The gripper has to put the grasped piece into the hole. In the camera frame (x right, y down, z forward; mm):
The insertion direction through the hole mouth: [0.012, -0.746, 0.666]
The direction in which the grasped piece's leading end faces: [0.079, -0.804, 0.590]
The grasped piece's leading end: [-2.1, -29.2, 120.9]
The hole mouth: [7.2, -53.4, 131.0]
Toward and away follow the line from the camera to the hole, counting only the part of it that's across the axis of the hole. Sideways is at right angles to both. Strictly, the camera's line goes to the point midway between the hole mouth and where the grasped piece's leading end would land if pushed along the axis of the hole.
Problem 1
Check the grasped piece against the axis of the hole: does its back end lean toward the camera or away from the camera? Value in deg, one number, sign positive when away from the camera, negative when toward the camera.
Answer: +5.4

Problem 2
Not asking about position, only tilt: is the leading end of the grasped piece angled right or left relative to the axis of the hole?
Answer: right

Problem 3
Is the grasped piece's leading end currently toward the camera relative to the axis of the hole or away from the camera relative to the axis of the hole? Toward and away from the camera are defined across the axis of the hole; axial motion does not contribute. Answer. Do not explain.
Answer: away

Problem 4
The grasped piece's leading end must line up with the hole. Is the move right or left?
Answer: right
